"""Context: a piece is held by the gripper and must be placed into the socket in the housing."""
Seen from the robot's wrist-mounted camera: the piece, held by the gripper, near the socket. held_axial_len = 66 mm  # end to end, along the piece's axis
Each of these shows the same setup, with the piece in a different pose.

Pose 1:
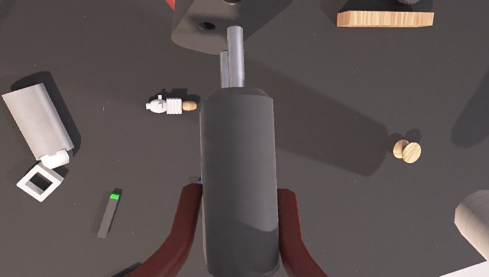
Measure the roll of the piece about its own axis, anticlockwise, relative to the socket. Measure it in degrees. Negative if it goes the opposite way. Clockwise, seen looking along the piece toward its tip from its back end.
17
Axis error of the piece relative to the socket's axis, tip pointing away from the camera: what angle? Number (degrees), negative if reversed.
-3

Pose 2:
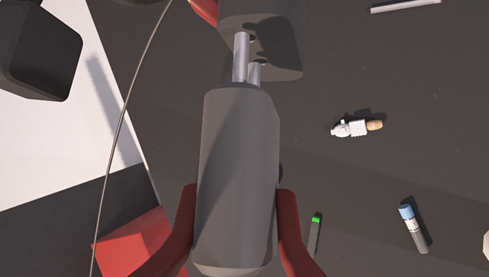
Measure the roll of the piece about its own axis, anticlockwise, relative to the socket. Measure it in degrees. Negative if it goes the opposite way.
-2
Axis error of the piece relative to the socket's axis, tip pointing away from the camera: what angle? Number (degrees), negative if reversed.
4

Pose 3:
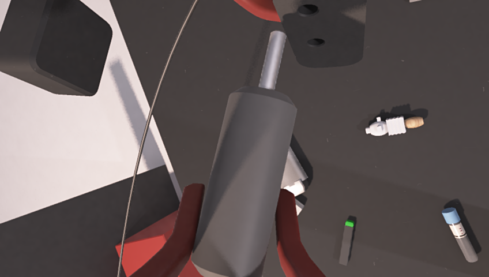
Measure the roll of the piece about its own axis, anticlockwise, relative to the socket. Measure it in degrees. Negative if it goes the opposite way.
-20
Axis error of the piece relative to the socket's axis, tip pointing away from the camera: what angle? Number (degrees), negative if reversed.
-2

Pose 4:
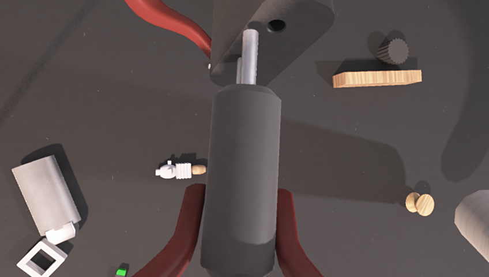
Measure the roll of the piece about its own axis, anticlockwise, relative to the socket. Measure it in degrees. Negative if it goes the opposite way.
20
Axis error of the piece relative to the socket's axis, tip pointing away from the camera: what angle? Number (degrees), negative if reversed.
-11

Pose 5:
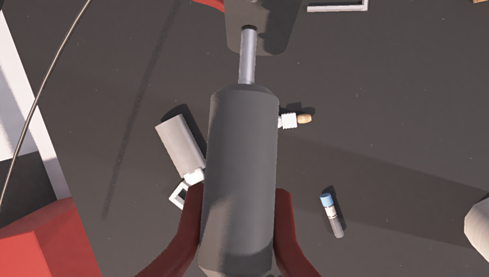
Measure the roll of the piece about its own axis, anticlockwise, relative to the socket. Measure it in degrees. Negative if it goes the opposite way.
0
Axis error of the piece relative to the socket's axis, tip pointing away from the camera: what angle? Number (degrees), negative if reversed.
0

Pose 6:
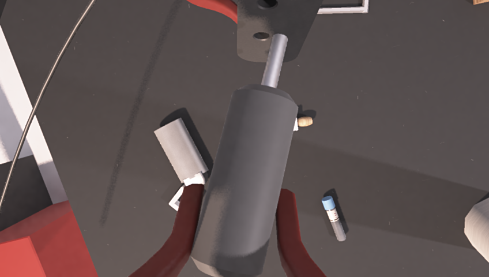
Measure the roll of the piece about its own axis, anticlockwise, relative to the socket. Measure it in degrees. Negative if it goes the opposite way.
1
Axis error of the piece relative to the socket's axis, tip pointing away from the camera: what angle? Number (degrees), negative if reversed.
2

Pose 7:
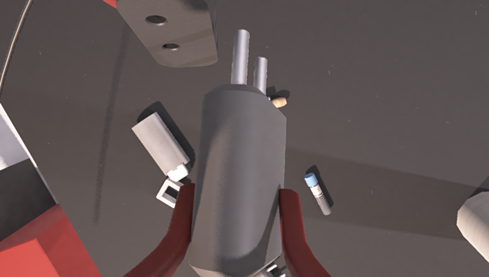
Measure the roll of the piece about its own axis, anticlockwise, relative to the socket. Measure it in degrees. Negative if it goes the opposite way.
21
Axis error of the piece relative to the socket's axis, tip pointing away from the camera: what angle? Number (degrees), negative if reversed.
3

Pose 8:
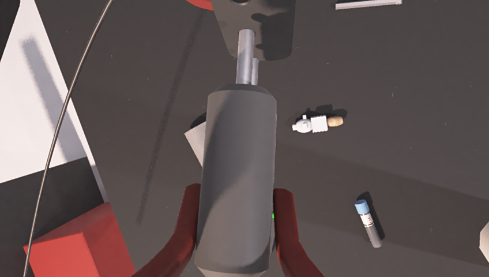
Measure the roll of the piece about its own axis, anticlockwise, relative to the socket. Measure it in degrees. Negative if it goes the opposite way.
0
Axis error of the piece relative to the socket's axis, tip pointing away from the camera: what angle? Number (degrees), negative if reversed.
0
